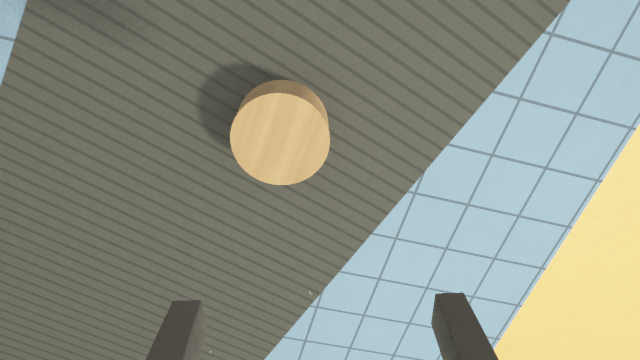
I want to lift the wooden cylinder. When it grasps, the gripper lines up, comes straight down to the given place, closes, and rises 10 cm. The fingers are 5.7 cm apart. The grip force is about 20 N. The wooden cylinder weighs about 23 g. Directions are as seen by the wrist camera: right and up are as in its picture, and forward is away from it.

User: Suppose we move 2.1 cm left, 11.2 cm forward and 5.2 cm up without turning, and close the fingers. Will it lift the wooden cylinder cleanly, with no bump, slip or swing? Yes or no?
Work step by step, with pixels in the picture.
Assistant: Open fingertips: [223, 144] and [335, 141]
Their height above the table: 0.7 cm
Way in: clear.
The fingers overlap it by 1.5 cm from their tips.
Width at the pads: 4.6 cm
Once gripped, the pads press on it about 5° from head-on.
Weight: about 23 g
Center of mass: [281, 132], 0.7 cm horizontally from the middle of where it's gripped
The pads can hold that.
Answer: Yes

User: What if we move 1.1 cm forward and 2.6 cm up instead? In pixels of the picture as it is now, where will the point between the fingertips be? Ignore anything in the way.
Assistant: [319, 206]

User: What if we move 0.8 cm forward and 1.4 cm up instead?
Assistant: [319, 252]
